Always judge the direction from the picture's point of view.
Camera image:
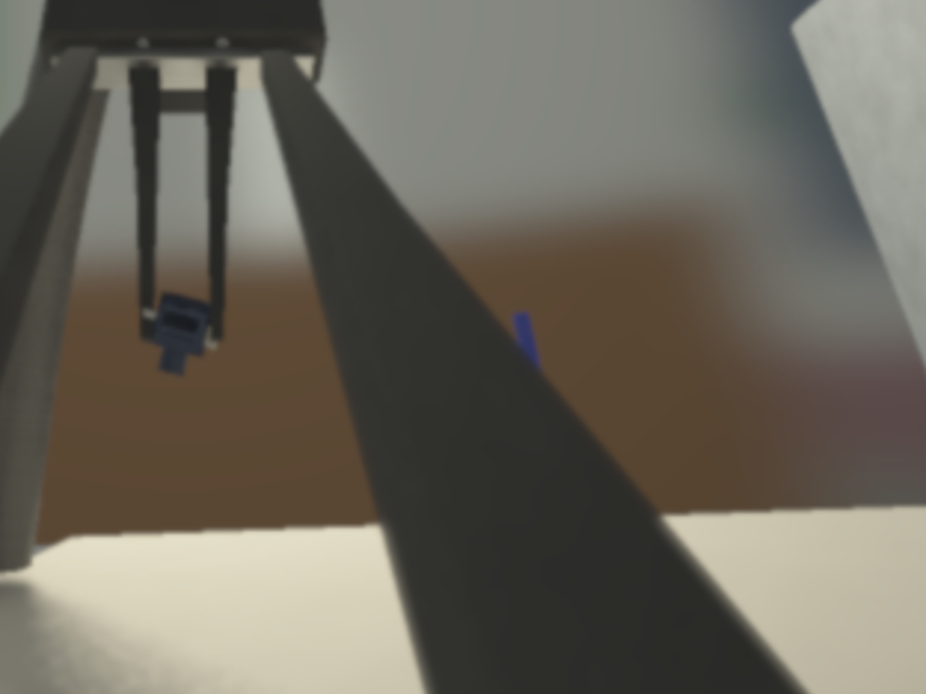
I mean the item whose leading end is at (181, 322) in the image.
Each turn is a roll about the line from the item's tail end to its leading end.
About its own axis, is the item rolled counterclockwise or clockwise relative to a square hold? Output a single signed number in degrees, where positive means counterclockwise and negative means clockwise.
-14
